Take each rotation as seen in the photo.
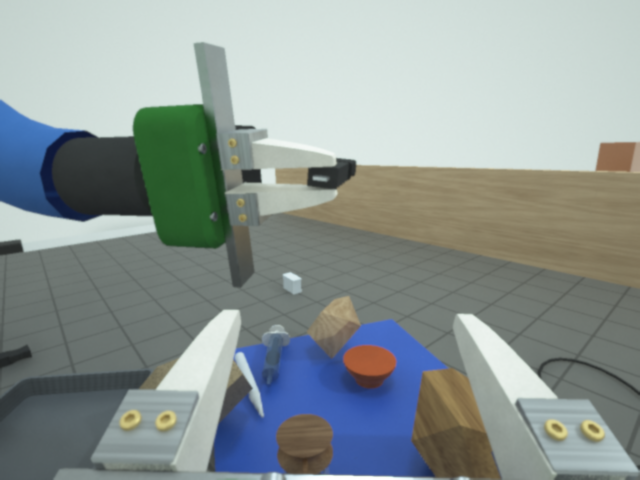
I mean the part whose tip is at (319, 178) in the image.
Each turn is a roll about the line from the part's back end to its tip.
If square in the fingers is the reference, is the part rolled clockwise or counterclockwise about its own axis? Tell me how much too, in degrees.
6.7° clockwise
